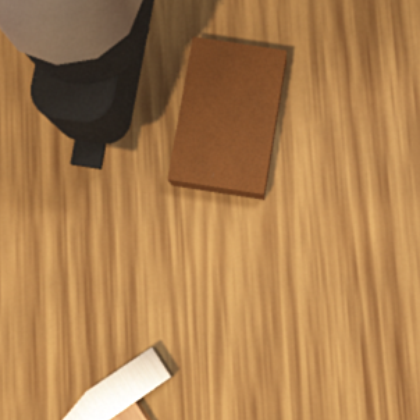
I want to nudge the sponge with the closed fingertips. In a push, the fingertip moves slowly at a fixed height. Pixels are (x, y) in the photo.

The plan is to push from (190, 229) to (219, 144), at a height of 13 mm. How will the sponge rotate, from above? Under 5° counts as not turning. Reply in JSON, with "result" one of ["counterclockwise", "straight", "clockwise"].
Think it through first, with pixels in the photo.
In the photo, it goes mostly up.
The center of mass is at (228, 118).
The push's line passes through the center of mass.
Pushing up, through the center of mass, slides it with almost no turn.
Answer: {"result": "straight"}
